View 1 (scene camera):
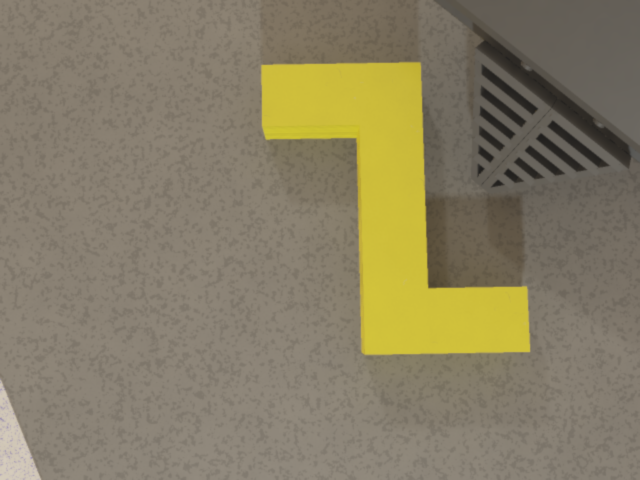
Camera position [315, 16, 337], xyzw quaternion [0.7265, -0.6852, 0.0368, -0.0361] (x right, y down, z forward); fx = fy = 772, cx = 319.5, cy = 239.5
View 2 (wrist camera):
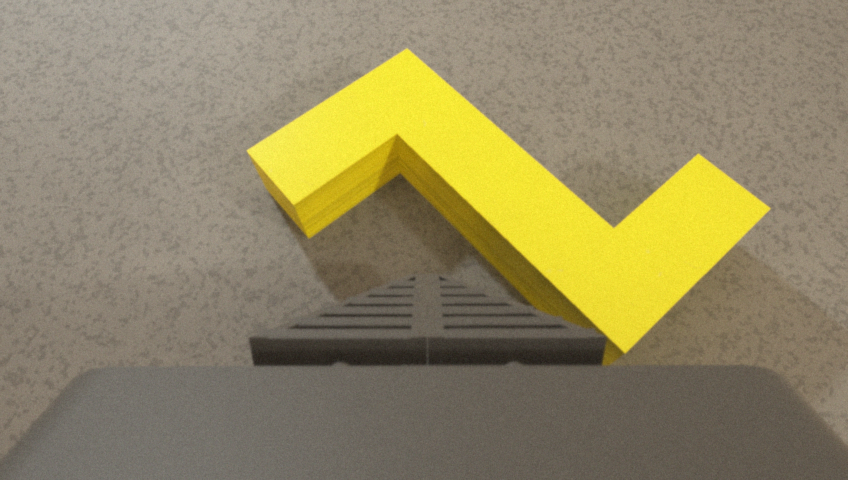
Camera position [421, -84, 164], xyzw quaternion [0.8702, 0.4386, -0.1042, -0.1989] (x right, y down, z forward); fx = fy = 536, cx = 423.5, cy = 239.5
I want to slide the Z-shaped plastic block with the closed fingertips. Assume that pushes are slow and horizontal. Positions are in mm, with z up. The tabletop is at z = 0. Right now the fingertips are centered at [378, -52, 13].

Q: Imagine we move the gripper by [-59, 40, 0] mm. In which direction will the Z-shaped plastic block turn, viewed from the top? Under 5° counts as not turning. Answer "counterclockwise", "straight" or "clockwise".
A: clockwise

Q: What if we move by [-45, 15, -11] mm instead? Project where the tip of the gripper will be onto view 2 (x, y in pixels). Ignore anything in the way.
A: [386, 189]
